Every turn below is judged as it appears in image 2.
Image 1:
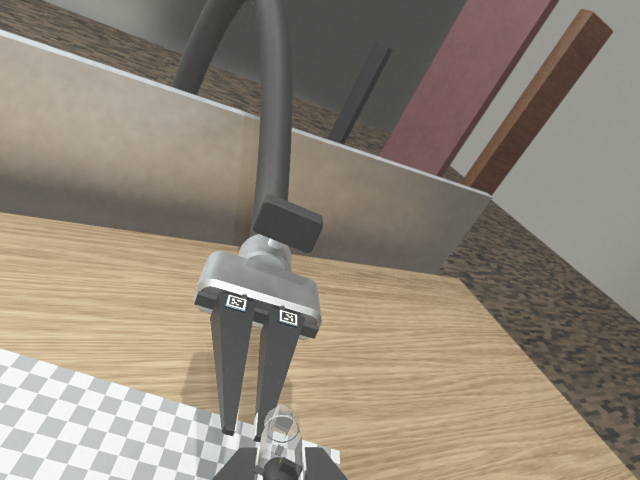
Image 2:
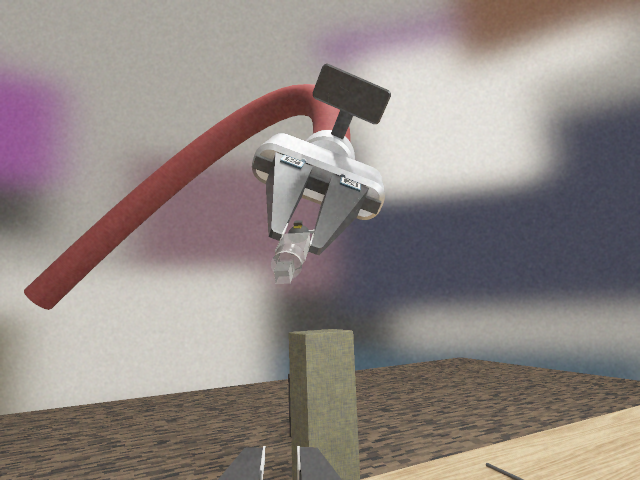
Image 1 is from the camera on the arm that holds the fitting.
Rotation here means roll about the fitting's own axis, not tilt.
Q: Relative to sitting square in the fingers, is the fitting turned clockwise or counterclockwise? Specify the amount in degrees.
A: counterclockwise, 25°

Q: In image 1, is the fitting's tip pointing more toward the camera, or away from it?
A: away

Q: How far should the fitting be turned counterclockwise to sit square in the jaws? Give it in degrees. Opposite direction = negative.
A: -25
